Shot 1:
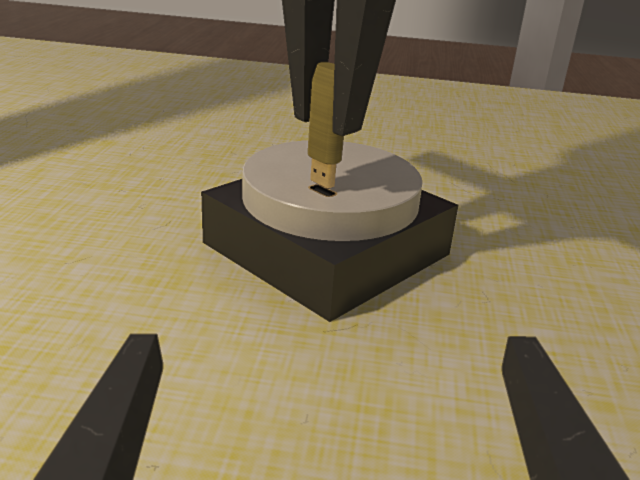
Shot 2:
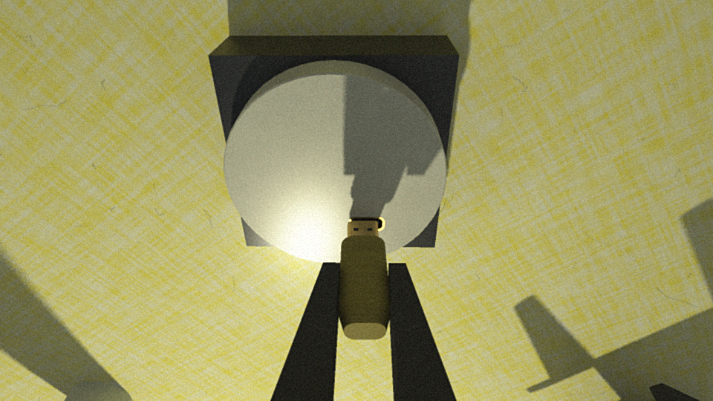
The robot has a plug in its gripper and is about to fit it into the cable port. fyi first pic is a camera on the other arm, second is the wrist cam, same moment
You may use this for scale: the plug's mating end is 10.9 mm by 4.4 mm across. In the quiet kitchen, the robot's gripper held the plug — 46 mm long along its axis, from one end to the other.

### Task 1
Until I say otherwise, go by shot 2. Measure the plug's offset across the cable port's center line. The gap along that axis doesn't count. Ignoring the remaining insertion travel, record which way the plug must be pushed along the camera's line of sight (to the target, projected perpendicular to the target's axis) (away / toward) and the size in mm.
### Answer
Away, 1.2 mm

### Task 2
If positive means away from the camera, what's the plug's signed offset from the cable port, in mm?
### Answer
-1.2 mm

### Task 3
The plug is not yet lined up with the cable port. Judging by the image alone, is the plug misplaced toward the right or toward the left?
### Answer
Toward the left
